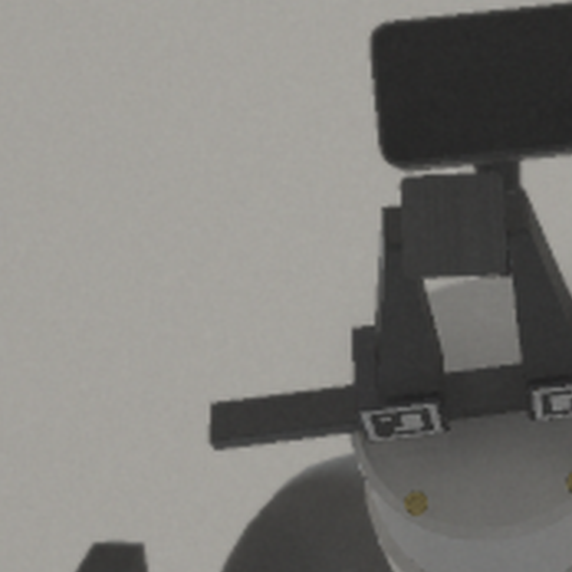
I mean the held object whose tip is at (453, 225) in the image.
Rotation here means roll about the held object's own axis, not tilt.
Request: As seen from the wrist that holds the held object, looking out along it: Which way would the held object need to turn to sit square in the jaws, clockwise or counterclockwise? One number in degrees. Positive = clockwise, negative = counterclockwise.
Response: 4.3

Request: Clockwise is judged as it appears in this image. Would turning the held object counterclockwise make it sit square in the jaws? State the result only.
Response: Yes

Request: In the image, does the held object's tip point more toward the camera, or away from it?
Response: Toward

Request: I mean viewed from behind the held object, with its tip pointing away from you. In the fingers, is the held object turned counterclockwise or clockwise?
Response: Counterclockwise
